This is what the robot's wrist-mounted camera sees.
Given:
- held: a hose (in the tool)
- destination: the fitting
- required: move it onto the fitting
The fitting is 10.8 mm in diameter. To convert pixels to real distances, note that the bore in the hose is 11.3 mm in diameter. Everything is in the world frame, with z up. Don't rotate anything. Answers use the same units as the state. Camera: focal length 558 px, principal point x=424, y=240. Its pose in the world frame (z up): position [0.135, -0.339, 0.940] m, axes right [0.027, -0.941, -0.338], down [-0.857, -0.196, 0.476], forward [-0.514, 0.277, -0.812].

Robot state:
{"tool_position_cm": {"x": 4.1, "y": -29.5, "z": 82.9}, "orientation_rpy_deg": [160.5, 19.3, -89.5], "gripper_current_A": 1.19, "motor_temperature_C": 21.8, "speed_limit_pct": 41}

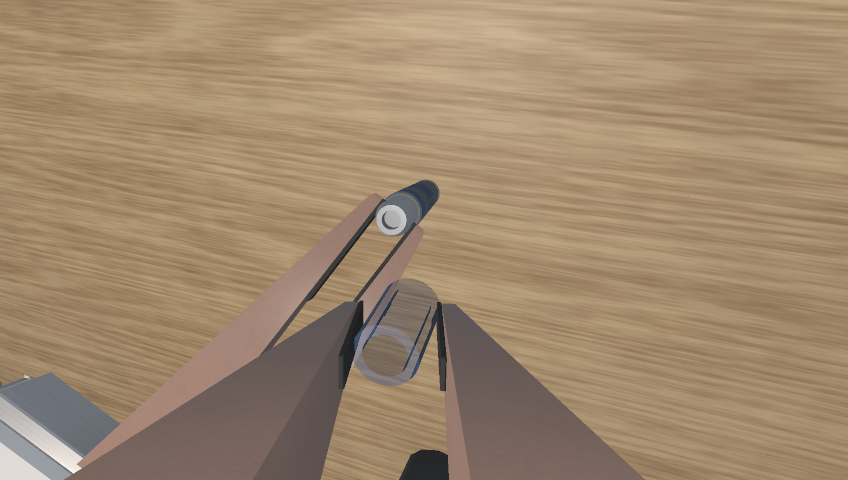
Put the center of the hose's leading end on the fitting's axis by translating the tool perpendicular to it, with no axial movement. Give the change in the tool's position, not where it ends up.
{"x": 2.1, "y": 0.9, "z": -0.7}
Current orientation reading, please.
[160.5, 19.3, -89.5]
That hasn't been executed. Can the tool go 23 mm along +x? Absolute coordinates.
{"x": 6.4, "y": -29.5, "z": 82.9}
